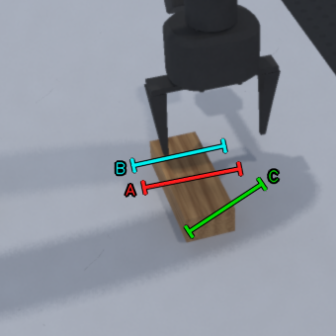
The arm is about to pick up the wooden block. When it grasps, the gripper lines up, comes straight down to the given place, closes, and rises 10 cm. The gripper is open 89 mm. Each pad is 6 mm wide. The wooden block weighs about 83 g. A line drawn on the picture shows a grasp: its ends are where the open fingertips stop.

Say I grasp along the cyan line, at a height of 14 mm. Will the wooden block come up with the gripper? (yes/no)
yes
